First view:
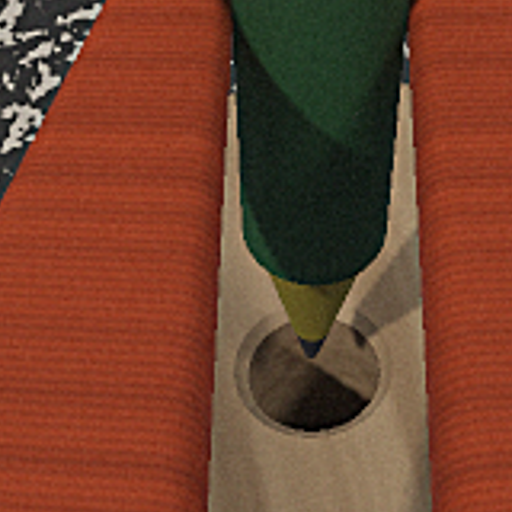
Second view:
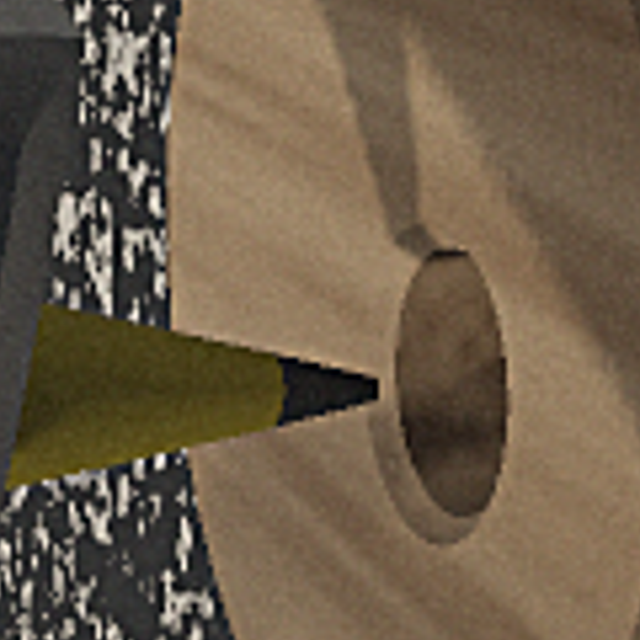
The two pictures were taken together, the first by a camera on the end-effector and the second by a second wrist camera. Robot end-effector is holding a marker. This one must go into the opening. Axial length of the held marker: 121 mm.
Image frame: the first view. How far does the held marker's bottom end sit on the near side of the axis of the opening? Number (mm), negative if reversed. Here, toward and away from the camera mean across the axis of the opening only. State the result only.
0

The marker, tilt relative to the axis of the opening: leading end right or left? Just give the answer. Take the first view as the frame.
left

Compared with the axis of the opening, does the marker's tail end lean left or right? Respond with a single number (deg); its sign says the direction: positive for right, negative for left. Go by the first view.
4
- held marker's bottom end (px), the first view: [311, 352]
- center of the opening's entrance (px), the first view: [313, 367]
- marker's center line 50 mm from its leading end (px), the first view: [319, 21]
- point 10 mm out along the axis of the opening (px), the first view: [306, 320]
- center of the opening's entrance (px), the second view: [431, 384]
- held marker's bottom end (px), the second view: [373, 389]
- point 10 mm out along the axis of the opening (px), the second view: [250, 400]
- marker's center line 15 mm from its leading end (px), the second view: [94, 392]
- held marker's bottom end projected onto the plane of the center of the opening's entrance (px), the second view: [432, 384]
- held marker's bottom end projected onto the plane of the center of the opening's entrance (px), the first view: [313, 367]

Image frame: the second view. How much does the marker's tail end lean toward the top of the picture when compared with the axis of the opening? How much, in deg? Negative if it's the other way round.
4

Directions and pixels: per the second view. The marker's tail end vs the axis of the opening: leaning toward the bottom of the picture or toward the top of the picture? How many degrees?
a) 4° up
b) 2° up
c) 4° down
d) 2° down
a

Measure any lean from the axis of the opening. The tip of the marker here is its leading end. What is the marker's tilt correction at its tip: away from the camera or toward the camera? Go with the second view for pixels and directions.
The tip needs 3° toward the camera.
